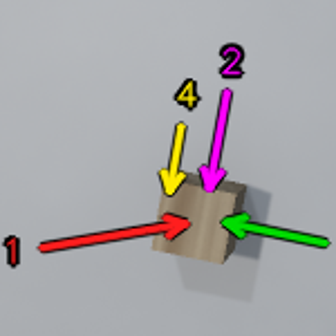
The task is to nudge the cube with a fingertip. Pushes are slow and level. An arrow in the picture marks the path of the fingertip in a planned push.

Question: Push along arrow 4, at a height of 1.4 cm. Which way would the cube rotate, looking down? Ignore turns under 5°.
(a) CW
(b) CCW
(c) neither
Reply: b
